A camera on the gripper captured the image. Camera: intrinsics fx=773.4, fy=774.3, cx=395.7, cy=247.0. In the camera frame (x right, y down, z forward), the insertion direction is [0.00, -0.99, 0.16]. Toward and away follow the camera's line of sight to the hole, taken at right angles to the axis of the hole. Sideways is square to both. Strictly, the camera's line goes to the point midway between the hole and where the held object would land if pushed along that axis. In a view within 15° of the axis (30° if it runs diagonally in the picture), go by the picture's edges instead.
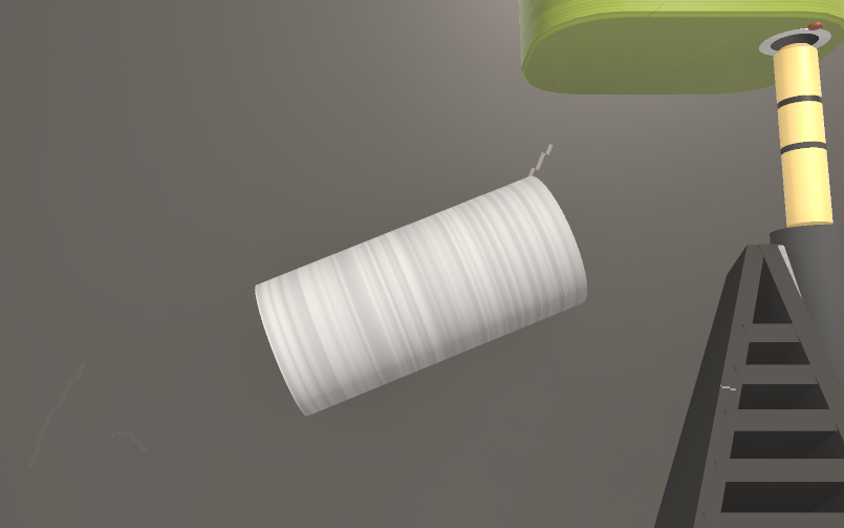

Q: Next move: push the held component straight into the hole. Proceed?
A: Yes. It's lined up and straight, so guide it straight in.
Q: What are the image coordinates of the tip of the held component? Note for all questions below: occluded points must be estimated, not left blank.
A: (794, 48)
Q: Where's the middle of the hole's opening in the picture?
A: (794, 42)
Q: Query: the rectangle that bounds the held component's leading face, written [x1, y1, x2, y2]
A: [779, 42, 810, 54]
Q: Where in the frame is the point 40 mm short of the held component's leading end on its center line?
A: (815, 295)
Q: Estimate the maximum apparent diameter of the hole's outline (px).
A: 49 px
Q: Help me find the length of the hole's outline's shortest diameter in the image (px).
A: 16 px
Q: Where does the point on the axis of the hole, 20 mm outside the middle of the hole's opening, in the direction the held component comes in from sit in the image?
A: (804, 162)
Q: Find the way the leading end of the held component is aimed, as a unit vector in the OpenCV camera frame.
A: [0.00, -0.99, 0.16]
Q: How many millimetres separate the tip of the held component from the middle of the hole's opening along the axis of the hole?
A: 1 mm
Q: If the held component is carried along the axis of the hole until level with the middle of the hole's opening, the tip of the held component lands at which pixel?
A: (794, 42)
